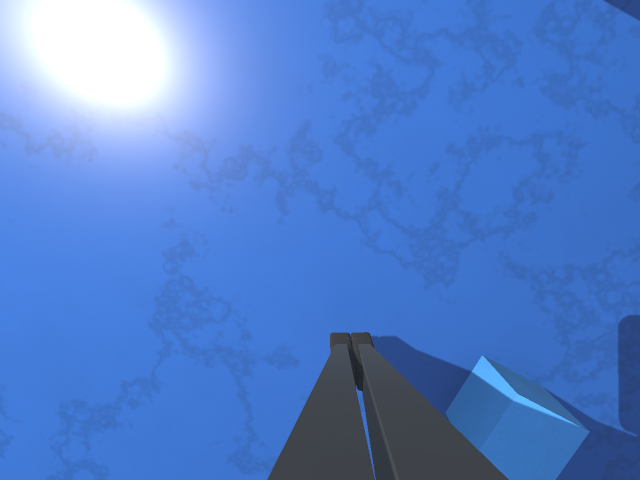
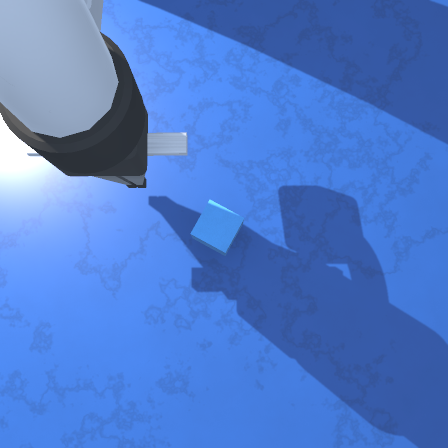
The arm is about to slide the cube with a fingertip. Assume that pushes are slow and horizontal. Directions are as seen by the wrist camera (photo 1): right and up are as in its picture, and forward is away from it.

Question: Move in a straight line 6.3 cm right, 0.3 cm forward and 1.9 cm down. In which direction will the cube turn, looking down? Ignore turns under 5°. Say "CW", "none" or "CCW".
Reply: CW

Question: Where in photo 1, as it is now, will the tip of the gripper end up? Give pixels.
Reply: (514, 390)

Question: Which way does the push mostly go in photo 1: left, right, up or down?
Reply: right

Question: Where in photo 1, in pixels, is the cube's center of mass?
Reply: (510, 421)

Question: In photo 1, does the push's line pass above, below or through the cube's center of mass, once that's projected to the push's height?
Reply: Above it
